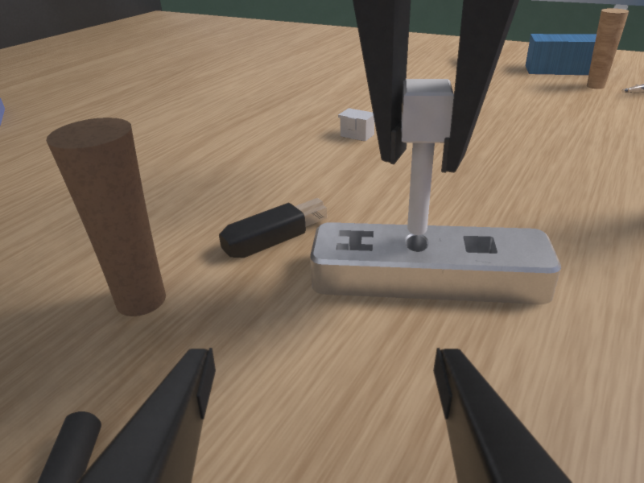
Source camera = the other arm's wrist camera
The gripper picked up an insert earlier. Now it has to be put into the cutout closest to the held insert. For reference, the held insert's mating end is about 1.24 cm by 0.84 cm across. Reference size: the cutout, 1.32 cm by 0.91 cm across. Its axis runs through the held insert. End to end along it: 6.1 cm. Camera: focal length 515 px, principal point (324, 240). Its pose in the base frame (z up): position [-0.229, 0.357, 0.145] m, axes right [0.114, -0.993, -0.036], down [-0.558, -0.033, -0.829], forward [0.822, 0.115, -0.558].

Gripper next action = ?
It's lined up and straight, so push it straight in.
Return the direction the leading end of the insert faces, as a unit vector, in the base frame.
[0.00, 0.00, -1.00]
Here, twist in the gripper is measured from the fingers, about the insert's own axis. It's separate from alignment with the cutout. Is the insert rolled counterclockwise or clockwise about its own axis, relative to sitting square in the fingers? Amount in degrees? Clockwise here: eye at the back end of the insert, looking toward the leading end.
Counterclockwise, 18°
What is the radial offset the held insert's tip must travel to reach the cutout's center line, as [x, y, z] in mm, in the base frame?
[0.0, -0.3, 0.0]
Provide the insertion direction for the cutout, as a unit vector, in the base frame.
[0.00, 0.00, -1.00]
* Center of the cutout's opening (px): (416, 242)
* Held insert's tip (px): (417, 227)
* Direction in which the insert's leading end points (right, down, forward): [0.04, 0.83, 0.56]
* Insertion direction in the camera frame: [0.04, 0.83, 0.56]
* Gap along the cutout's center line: 7.7 mm
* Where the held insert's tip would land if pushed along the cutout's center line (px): (416, 242)
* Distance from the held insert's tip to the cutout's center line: 0.3 mm
